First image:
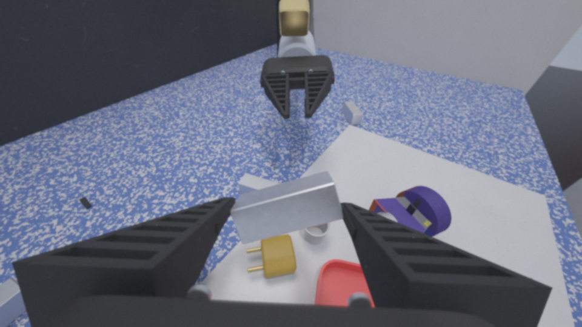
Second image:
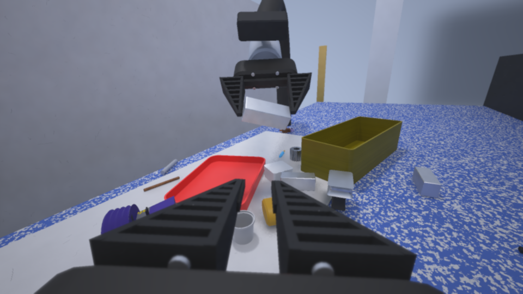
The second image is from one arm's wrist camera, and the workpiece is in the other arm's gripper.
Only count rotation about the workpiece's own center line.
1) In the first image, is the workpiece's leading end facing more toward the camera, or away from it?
away
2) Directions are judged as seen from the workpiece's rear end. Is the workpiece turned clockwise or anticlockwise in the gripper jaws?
anticlockwise
